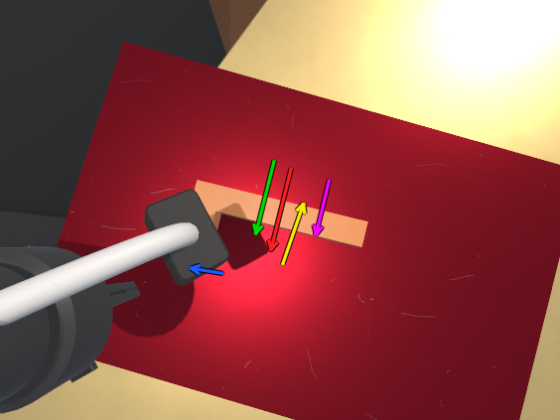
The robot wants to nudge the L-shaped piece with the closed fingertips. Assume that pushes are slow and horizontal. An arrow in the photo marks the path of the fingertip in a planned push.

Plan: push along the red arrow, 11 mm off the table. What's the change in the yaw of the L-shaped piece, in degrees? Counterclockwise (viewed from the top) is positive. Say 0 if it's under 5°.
-31
